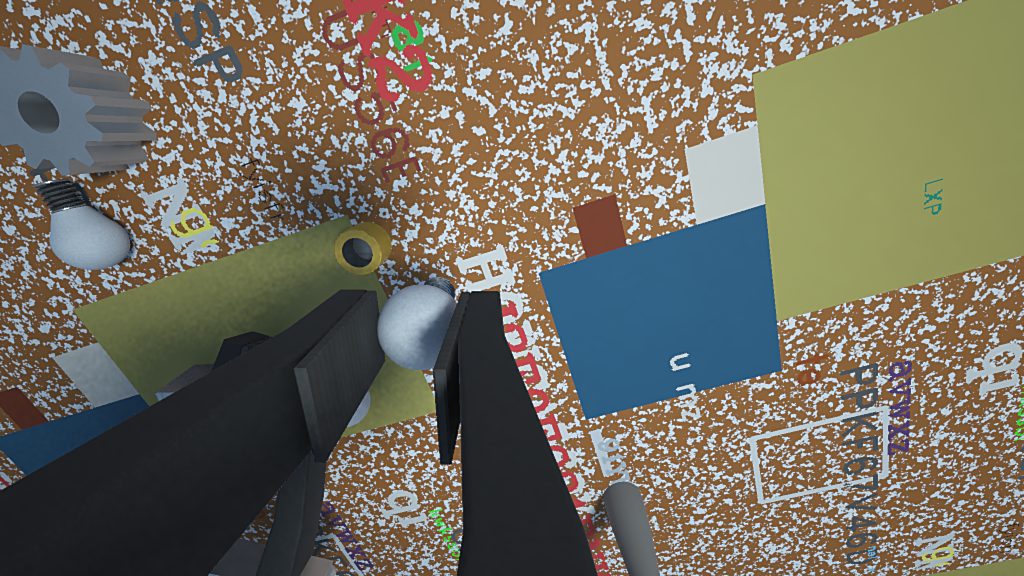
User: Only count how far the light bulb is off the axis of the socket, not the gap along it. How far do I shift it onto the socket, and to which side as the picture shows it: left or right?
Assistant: 41.6 mm to the left

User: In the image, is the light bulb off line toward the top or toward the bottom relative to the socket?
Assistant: Toward the bottom

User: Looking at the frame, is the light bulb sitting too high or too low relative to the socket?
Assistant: Too low
